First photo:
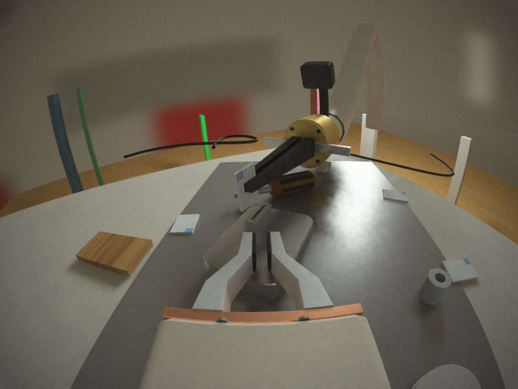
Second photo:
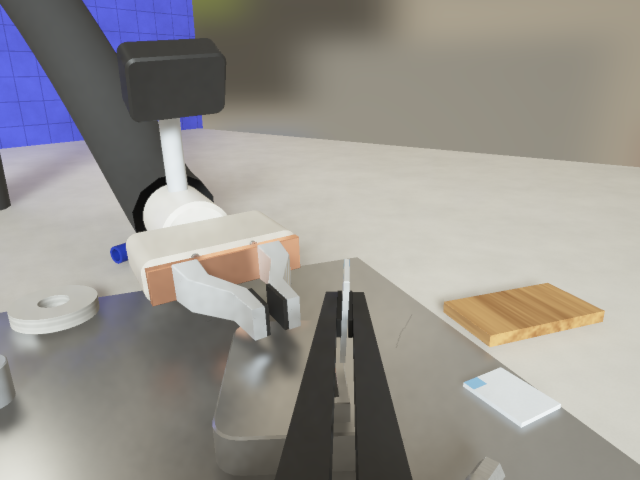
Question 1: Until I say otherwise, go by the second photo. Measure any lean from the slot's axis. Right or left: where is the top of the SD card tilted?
right

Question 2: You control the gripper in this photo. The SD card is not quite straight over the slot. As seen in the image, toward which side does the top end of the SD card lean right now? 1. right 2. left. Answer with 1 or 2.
1

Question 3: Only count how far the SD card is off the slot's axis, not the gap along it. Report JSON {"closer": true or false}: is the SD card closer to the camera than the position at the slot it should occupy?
{"closer": false}

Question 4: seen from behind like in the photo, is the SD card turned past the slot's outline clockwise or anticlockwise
clockwise

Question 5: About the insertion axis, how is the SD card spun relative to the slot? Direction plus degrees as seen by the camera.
CW 6°

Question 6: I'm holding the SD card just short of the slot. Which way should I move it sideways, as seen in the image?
Left.

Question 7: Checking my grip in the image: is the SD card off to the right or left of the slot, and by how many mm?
Right, 3.7 mm

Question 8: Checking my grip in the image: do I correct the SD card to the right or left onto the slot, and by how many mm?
Left, 3.7 mm
